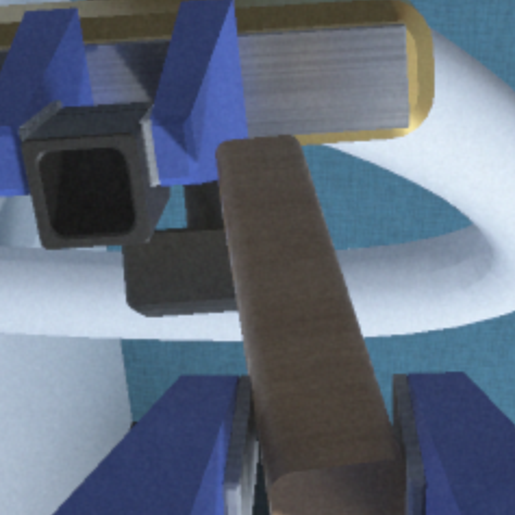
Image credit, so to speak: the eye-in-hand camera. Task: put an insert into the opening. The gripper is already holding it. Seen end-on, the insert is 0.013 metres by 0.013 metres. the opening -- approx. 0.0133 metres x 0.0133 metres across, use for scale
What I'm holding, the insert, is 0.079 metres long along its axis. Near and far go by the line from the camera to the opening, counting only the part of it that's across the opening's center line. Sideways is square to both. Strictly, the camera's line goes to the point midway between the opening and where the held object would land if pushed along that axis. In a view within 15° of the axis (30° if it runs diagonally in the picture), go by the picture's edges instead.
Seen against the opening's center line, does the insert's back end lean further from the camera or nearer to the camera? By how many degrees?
6° further
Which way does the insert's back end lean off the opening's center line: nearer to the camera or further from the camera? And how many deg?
6° further
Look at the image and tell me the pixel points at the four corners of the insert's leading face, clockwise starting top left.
(213, 141), (300, 133), (306, 212), (223, 221)
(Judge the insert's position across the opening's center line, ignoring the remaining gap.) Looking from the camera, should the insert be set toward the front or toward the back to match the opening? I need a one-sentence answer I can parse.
It should be set toward the back.
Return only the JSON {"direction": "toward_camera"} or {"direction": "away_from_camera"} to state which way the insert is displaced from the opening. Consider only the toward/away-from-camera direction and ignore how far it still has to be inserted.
{"direction": "toward_camera"}
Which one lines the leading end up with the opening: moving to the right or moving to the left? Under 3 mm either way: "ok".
left
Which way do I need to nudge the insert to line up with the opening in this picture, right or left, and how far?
Left, 22 mm
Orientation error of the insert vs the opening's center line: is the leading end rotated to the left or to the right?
left
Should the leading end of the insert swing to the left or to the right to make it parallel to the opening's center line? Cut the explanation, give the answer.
right
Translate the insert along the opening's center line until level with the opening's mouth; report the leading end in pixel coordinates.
(262, 172)
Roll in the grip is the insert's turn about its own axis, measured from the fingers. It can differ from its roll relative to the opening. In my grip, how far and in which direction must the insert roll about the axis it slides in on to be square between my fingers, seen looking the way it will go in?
2° clockwise
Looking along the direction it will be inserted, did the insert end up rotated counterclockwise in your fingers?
Yes
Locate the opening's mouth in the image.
(86, 193)
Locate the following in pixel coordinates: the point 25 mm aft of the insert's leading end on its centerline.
(279, 254)
